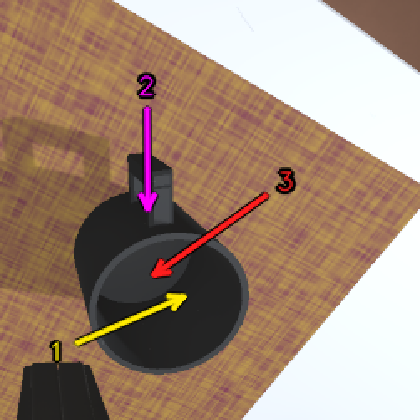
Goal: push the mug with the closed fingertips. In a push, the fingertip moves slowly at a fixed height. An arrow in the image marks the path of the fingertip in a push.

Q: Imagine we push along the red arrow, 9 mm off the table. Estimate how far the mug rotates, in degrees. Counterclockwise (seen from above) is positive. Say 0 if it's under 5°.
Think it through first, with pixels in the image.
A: The push goes from [265, 195] to [154, 274].
In the image, it goes mostly left.
The center of mass is at [146, 262]. Projected to the push's height, it's at [136, 247].
The push's line passes below the center of mass.
Pushing left, below the center of mass, turns it clockwise.
Answer: -48
